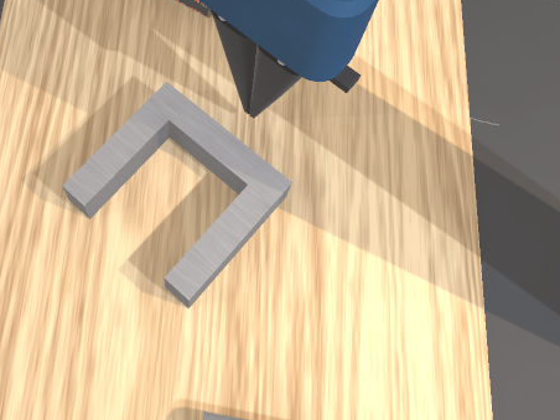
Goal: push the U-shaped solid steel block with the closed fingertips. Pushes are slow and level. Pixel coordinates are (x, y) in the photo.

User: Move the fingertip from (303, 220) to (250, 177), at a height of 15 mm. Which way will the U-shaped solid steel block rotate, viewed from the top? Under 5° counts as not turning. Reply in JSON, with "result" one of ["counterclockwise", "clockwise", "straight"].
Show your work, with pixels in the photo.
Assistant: In the photo, it goes mostly left.
The center of mass is at (187, 180).
The push's line passes above the center of mass.
Pushing left, above the center of mass, turns it counterclockwise.
Answer: {"result": "counterclockwise"}
